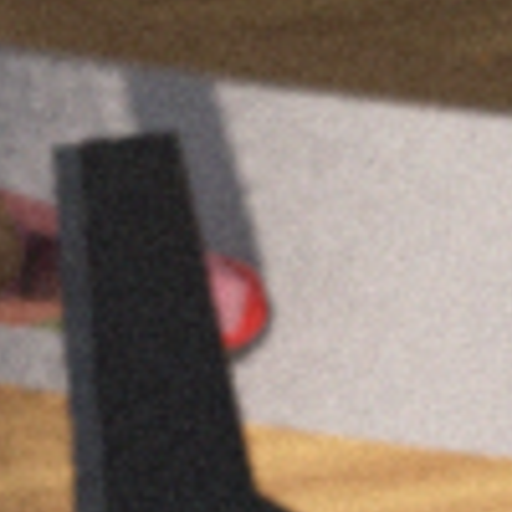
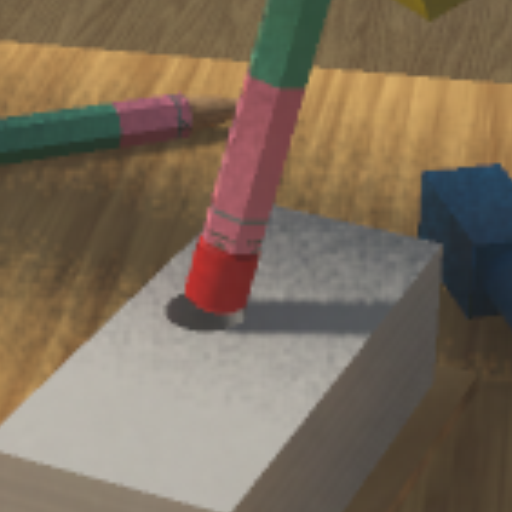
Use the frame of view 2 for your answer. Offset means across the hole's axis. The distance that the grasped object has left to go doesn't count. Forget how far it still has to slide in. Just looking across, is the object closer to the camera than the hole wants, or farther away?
closer
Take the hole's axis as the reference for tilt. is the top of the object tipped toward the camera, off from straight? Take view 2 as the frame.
no
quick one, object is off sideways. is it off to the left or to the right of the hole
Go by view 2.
to the right
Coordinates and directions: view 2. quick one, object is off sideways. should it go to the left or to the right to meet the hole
to the left
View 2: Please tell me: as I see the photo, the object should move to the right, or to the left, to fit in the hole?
To the left
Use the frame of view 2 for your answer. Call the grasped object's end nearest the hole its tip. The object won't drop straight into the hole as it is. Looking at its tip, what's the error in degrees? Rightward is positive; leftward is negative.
-14°
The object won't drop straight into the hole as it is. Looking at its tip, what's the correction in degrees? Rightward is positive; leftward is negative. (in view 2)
+14°
